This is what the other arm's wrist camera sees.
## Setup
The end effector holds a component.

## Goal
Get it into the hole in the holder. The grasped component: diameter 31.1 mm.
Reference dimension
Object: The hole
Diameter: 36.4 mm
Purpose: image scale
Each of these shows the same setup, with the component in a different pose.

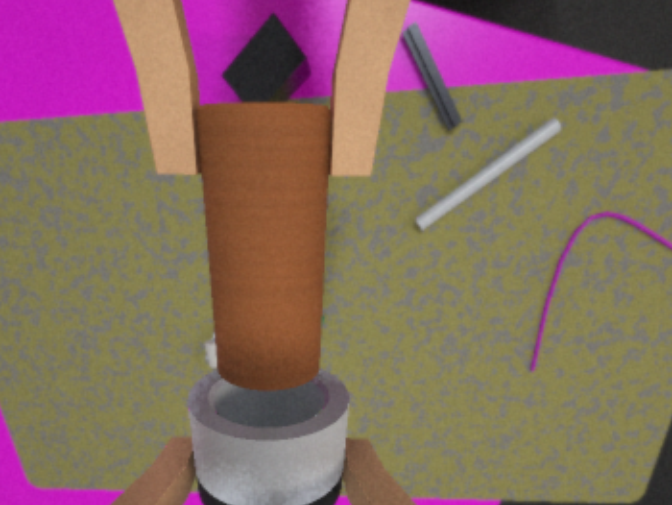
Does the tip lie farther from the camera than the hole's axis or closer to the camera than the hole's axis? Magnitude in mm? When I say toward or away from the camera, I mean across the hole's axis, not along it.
3.4 mm closer
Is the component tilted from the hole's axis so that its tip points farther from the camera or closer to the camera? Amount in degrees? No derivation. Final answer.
0.0 degrees
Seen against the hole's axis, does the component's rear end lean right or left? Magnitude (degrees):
0.2 degrees left
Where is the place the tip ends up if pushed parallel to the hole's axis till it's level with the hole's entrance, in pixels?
(269, 399)

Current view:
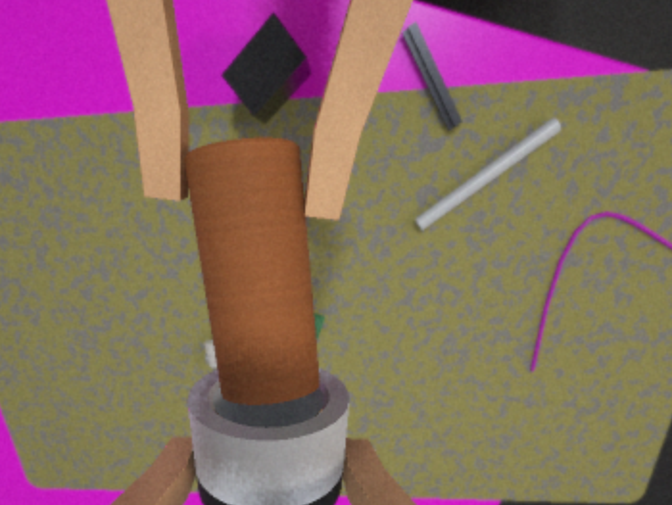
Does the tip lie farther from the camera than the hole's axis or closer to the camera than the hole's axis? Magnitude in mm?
3.1 mm closer
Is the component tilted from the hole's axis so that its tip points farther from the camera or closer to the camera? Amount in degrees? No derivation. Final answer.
11.8 degrees closer
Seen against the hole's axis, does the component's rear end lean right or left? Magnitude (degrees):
6.0 degrees left
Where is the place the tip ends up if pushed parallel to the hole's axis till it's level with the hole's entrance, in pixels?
(270, 398)

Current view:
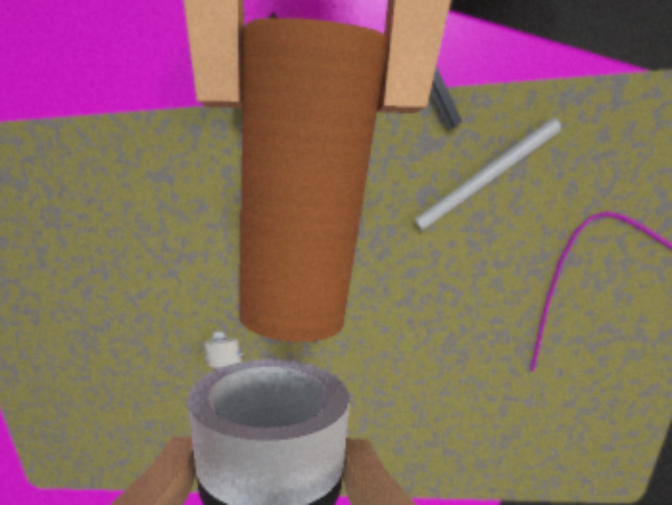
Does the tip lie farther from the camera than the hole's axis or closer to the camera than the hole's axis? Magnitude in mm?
0.2 mm closer
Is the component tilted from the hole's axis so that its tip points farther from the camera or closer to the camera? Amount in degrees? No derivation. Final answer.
3.4 degrees farther
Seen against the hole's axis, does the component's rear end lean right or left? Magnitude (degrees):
3.8 degrees right
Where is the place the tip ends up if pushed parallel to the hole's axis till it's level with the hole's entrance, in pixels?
(290, 394)

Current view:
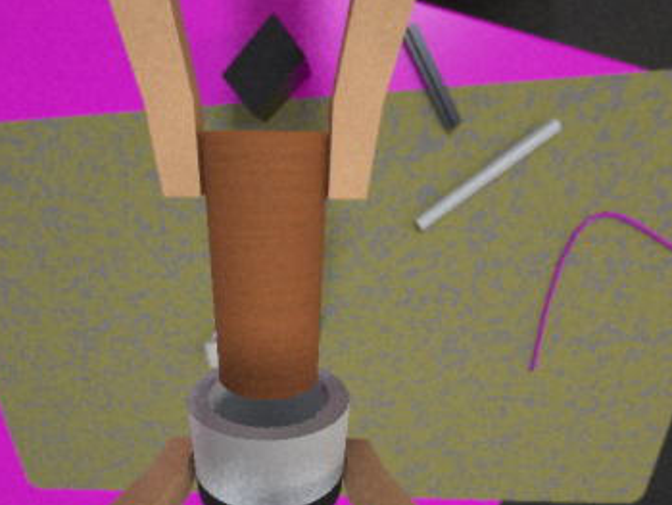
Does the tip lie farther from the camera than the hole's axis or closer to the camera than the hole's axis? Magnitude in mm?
0.0 mm
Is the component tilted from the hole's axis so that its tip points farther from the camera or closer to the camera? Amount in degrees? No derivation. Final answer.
0.0 degrees
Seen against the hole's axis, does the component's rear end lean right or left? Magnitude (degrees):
0.0 degrees
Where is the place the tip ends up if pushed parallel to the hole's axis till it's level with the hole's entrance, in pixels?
(268, 393)

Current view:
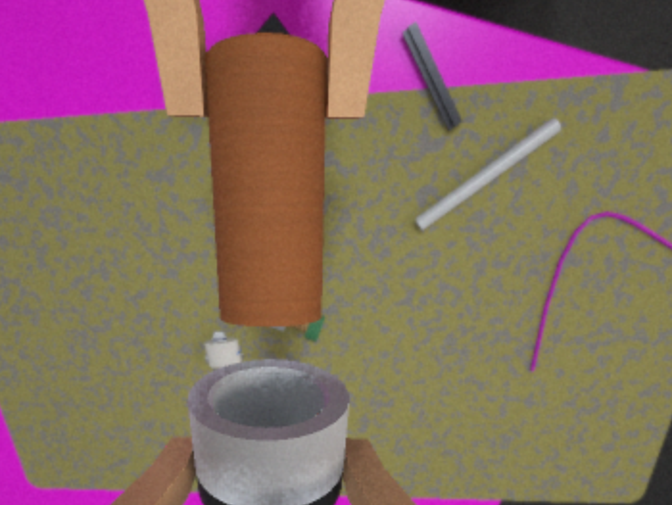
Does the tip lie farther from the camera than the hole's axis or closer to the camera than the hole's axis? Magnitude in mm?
4.7 mm farther
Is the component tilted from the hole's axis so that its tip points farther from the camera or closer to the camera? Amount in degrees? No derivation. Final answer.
9.9 degrees closer
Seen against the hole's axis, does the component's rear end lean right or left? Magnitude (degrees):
0.5 degrees left
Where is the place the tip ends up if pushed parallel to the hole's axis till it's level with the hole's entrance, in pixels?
(271, 386)

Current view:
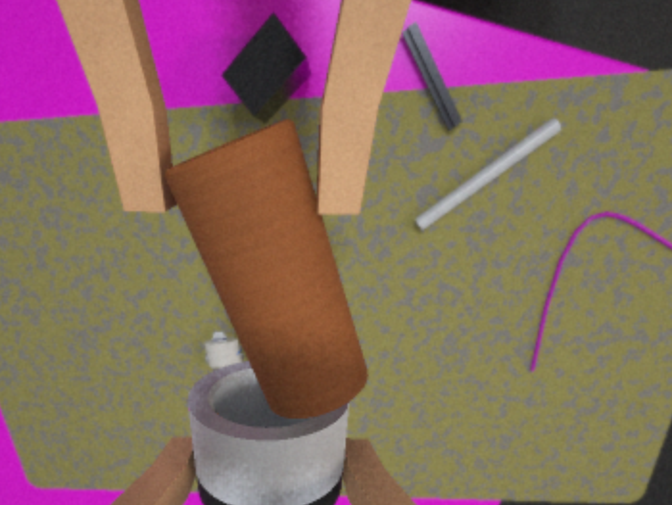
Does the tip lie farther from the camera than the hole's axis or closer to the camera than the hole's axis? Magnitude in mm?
9.0 mm closer
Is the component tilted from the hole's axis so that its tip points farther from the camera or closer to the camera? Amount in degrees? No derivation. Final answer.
3.2 degrees farther
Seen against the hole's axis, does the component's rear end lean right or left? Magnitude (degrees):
20.0 degrees left
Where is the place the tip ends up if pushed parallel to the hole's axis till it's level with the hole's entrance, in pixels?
(315, 409)

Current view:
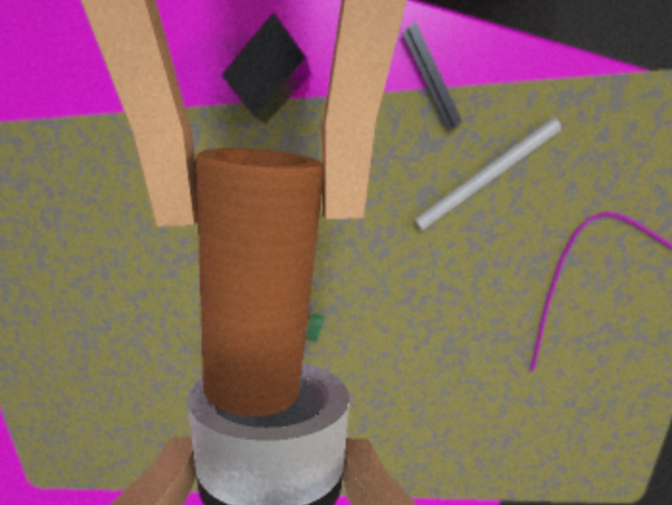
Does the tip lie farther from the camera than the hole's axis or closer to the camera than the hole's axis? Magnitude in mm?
1.4 mm farther
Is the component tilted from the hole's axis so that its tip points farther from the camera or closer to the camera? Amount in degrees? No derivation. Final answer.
5.1 degrees farther
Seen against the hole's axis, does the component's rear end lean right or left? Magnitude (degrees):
3.8 degrees right
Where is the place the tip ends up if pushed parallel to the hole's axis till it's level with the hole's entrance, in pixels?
(251, 392)

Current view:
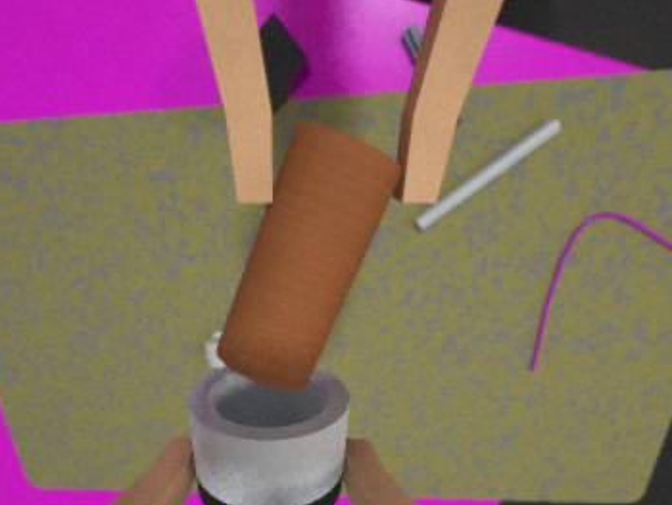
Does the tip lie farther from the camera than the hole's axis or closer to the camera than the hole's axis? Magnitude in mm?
2.6 mm farther
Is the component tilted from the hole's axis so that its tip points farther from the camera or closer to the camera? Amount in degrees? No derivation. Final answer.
6.7 degrees closer
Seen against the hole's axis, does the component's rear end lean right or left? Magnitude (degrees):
21.8 degrees right
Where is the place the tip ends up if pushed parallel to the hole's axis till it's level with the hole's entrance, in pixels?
(262, 389)
